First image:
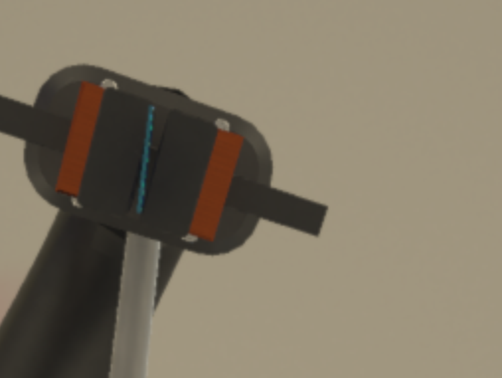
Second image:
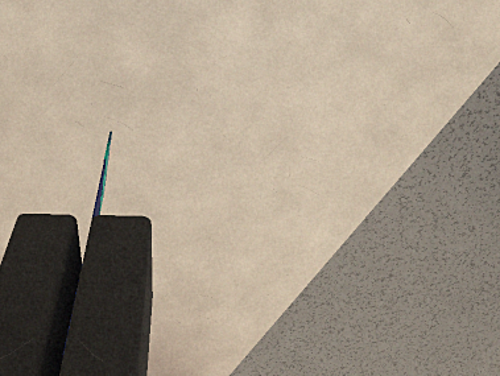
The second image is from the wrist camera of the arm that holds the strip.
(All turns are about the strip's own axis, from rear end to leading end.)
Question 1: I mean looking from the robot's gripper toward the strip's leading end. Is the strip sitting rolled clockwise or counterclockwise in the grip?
Clockwise
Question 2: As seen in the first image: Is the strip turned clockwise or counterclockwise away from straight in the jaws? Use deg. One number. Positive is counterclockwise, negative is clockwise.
8
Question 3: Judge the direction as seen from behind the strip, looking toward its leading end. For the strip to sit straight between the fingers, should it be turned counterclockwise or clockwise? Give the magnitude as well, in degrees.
8 degrees counterclockwise
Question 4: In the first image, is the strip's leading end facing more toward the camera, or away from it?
Toward
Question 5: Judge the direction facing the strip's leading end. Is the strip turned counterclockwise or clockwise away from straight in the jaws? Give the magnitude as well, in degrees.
8 degrees counterclockwise
